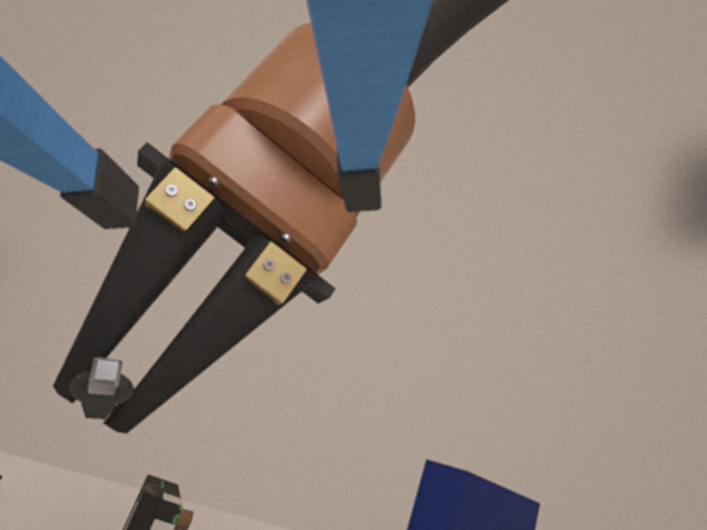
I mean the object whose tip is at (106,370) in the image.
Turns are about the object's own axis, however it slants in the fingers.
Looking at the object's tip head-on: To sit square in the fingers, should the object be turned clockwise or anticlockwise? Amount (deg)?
Clockwise, 28 degrees
